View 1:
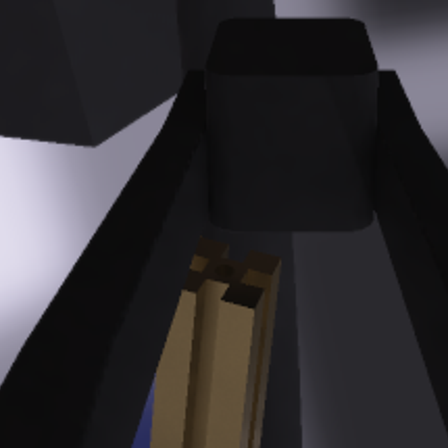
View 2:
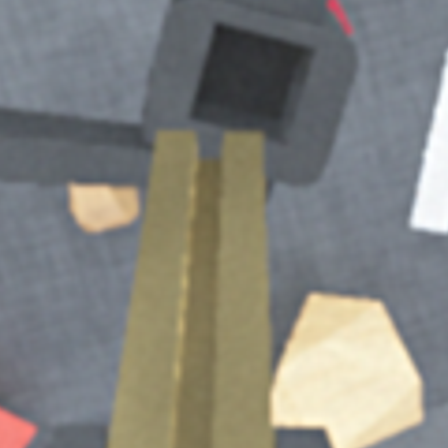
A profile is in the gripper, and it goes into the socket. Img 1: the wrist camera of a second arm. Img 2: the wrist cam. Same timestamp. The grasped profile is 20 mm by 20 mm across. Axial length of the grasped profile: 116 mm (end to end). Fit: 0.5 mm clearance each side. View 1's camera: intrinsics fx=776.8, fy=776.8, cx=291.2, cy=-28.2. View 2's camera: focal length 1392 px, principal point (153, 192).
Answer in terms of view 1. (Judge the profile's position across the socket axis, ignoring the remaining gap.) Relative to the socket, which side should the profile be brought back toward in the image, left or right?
Right
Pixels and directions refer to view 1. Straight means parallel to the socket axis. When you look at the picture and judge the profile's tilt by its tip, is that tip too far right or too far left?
The tip is too far right.
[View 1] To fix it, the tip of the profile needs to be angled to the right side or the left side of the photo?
It needs to be angled to the left side.
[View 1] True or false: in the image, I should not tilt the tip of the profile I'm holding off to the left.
False
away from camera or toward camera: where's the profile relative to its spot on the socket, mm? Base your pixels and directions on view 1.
toward camera, 3.7 mm
